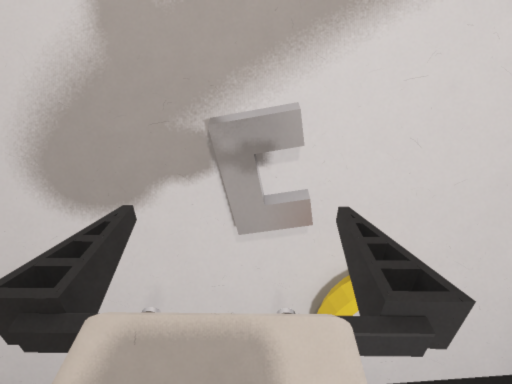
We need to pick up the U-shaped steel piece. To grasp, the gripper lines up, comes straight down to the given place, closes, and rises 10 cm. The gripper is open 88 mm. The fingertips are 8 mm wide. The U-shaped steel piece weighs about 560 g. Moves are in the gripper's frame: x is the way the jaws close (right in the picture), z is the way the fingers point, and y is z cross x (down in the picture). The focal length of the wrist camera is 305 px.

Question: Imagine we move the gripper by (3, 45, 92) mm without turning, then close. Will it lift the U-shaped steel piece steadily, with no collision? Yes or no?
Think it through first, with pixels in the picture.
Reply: Open fingertips: (192, 186) and (306, 187)
Their height above the table: 17 mm
Way in: clear.
Between the pads: nothing. They close 2 mm short of it.
Answer: No

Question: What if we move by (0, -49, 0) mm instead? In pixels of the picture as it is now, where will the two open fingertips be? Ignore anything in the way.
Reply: (104, 100) and (357, 101)

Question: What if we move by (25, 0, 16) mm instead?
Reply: (197, 192) and (381, 193)
